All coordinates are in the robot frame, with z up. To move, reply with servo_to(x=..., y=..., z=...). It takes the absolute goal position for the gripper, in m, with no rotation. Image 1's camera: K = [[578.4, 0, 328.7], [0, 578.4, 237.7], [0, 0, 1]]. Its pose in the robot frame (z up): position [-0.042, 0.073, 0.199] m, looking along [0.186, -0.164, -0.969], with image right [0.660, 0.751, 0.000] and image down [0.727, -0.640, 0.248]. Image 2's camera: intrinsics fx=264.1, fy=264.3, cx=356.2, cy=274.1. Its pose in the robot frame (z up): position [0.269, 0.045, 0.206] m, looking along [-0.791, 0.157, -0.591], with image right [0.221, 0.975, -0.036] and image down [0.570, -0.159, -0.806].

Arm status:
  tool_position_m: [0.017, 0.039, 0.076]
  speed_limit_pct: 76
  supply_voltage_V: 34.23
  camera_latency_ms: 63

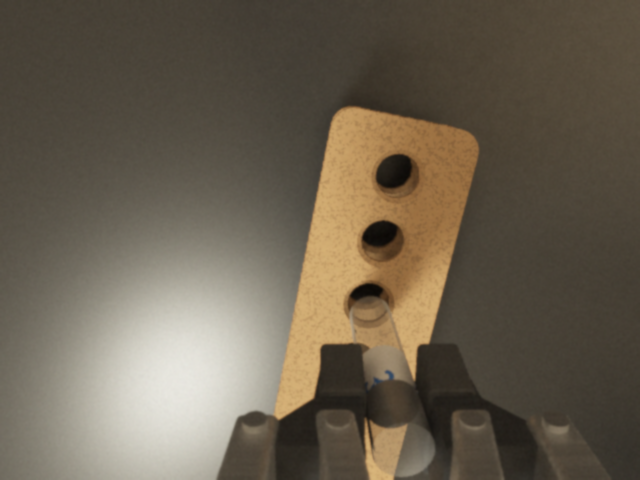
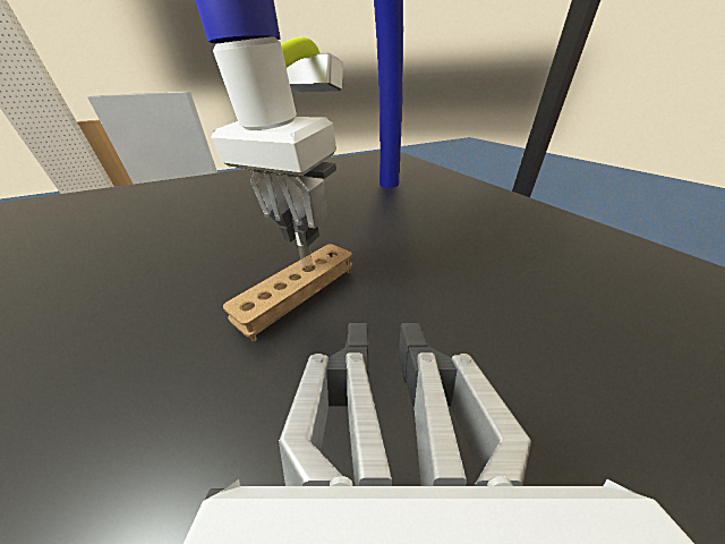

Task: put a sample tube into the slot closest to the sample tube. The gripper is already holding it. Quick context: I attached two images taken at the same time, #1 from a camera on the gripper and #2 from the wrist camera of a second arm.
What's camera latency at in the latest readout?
63 ms
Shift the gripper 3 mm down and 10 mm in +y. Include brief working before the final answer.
Now at [0.017, 0.039, 0.076]
Move by [0.000, 0.010, -0.003]
x: 0.017 + 0.000 = 0.017
y: 0.039 + 0.010 = 0.049
z: 0.076 - 0.003 = 0.073
Final answer: servo_to(x=0.017, y=0.049, z=0.073)
